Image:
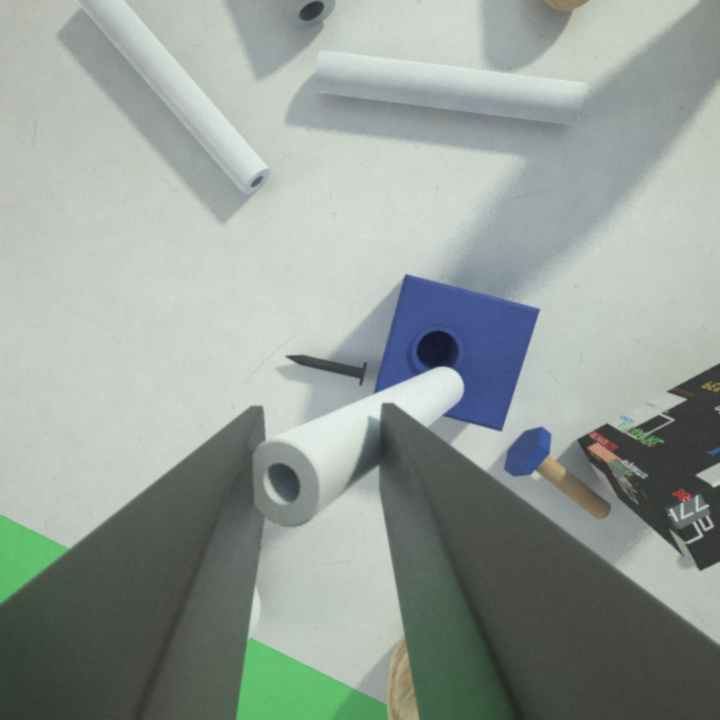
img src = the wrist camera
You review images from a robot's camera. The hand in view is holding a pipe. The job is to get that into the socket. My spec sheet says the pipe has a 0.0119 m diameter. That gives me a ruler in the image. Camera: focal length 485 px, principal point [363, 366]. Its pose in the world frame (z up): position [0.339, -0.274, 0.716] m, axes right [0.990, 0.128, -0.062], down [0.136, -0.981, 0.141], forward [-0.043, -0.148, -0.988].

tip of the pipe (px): [443, 387]
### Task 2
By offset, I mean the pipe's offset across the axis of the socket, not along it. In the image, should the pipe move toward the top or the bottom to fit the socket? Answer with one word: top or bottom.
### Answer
top
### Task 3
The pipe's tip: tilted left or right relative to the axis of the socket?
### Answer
right
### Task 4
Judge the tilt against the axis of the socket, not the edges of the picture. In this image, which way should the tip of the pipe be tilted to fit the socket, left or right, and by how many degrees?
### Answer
Left, 20 degrees
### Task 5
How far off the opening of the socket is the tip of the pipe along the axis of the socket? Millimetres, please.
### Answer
Can't tell exactly when looking along the axis: probably 0 to 10 mm. A look from the side would help.
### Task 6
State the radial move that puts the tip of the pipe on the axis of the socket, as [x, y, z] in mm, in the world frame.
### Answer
[-2.7, 9.7, 0.0]
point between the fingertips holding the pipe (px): [323, 446]
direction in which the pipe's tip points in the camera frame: [0.40, -0.11, 0.91]
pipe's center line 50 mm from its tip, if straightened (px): [469, 436]
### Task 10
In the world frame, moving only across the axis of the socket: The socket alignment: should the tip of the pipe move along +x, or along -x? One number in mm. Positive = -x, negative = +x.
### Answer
2.7
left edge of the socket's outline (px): [416, 351]
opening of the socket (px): [437, 351]
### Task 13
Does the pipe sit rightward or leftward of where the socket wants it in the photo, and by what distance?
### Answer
Rightward, 1.4 mm
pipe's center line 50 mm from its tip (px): [379, 425]
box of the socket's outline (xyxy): [416, 330, 458, 372]
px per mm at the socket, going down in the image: 3.4
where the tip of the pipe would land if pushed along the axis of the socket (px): [441, 385]
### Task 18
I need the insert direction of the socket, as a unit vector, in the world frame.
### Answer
[0.00, 0.00, -1.00]
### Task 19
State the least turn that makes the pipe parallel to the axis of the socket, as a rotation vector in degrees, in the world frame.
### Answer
[-1, 20, 0]
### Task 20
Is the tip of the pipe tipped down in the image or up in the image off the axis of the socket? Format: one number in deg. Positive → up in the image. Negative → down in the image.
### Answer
-1
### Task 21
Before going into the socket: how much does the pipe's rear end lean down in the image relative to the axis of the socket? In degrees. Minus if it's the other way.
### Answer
-1
